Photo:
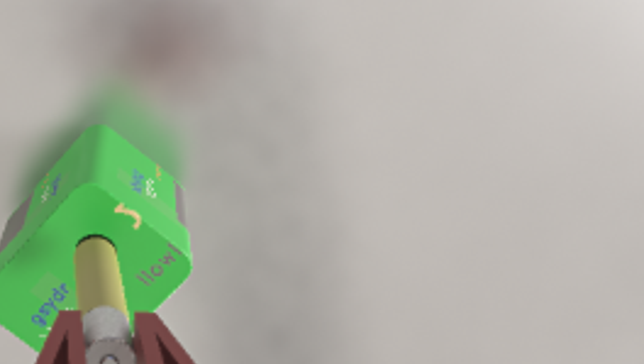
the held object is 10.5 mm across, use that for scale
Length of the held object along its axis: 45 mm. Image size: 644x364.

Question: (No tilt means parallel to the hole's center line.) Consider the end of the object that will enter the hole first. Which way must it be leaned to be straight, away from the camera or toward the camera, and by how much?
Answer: Toward the camera, 4°

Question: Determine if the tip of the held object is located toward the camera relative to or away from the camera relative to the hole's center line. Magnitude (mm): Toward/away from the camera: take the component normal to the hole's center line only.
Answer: 3.5 mm toward

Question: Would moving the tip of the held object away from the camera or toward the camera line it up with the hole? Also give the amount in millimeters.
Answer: 3.5 mm away

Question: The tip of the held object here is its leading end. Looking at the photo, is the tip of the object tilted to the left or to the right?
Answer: To the left.

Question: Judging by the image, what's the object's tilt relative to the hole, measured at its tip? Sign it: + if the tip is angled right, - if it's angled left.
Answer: -7°
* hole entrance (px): (95, 253)
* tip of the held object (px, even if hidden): (94, 257)
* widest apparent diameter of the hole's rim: 43 px
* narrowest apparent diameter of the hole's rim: 38 px
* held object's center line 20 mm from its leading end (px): (100, 298)
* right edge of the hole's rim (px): (116, 256)
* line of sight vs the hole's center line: 29°
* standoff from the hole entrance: 8.4 mm
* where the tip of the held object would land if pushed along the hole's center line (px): (97, 240)
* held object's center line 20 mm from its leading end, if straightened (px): (89, 302)
